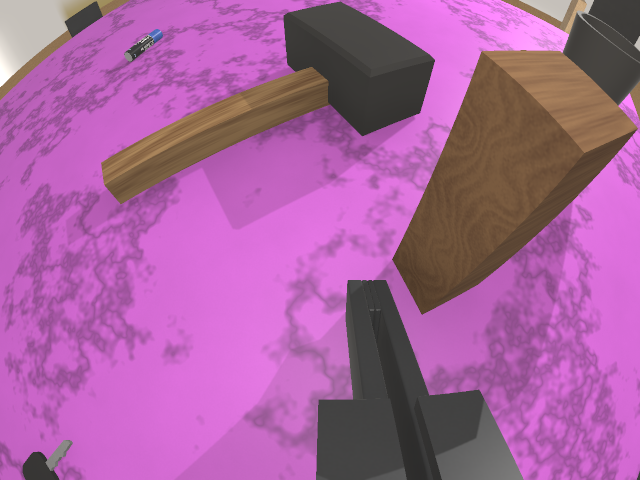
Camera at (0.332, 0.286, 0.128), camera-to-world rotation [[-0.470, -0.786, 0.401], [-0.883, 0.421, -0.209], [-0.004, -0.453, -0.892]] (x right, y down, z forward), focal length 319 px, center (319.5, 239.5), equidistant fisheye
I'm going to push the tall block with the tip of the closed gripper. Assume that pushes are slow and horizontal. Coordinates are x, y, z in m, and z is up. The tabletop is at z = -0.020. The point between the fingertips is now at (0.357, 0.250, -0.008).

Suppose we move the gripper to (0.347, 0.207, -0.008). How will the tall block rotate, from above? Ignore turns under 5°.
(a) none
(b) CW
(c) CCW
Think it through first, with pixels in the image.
The push goes from (365, 300) to (449, 274).
In the image, it goes mostly right.
The center of mass is at (485, 213). Projected to the push's height, it's at (444, 263).
The push's line passes below the center of mass.
Pushing right, below the center of mass, turns it counterclockwise.
Answer: c

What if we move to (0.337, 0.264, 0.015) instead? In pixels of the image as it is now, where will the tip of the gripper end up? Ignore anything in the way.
(369, 348)

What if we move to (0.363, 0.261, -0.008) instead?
(337, 301)
